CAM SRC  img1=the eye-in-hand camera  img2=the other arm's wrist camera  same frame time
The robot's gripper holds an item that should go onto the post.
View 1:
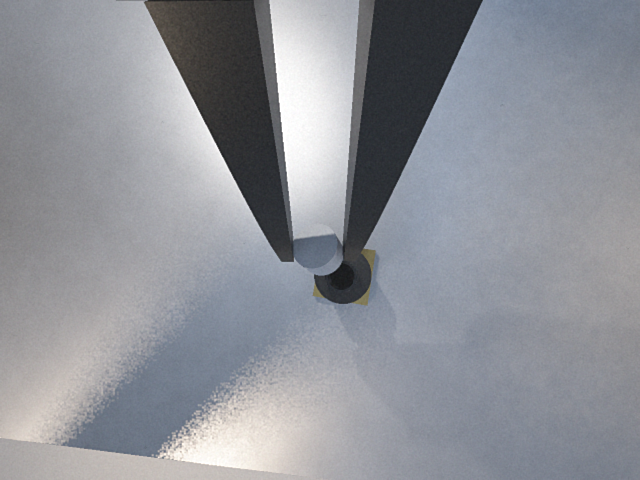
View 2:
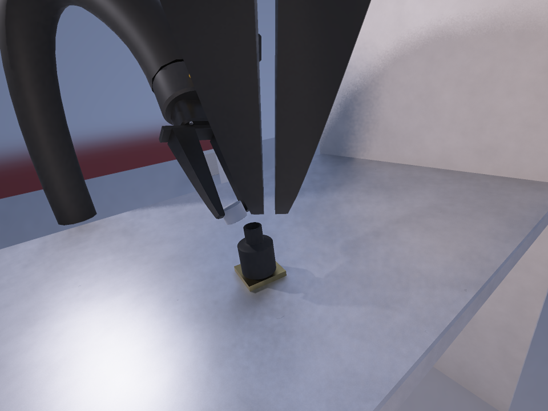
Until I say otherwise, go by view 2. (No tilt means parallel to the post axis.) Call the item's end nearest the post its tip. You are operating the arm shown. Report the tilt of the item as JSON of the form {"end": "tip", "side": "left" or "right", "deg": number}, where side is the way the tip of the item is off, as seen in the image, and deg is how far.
{"end": "tip", "side": "right", "deg": 17}
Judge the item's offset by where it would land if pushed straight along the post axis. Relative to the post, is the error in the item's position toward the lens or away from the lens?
Away from the lens
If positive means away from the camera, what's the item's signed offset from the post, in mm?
+7.3 mm
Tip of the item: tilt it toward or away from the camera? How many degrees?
Away, 9°
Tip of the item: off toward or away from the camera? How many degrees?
Toward, 9°
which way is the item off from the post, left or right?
left
